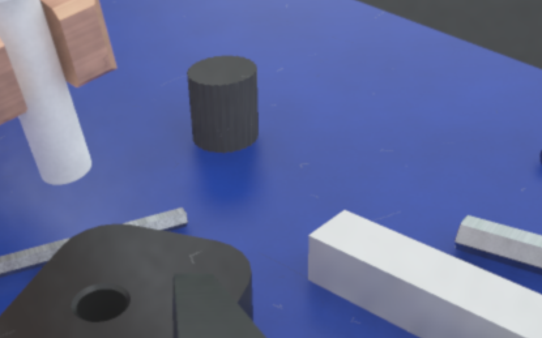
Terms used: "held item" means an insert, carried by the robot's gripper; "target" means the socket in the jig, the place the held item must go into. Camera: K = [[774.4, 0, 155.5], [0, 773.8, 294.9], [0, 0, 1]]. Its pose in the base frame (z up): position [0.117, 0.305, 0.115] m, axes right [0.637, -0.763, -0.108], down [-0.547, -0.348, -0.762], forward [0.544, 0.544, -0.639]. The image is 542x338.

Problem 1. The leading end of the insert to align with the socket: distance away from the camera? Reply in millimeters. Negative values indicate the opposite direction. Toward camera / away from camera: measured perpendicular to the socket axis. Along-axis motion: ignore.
-2.5

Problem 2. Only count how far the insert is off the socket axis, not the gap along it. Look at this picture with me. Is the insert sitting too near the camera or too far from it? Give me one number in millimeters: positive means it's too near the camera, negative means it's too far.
-2.5 mm

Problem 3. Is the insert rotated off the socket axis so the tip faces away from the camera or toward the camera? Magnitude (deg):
2° away

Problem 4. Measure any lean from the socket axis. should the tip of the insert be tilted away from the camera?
no

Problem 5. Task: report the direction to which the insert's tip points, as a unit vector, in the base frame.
[0.11, -0.04, -0.99]

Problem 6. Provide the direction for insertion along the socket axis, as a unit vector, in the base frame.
[0.00, 0.00, -1.00]

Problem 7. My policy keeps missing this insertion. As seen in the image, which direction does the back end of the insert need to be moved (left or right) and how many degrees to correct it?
Right, 6 degrees

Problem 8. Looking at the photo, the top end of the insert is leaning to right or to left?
left

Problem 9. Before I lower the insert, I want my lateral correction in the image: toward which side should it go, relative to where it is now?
The right.

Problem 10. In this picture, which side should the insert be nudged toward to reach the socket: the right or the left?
It should be nudged toward the right.

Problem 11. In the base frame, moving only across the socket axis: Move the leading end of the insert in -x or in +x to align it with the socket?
-x
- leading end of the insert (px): x=66, y=168
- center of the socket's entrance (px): x=100, y=302
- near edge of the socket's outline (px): x=104, y=318
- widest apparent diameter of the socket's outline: 51 px
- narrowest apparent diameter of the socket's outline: 33 px
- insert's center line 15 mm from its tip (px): x=37, y=86
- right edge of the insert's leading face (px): x=91, y=161
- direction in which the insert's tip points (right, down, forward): [0.21, 0.71, 0.67]
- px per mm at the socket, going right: 5.5
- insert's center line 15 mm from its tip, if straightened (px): x=48, y=82
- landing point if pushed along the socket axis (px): x=92, y=294
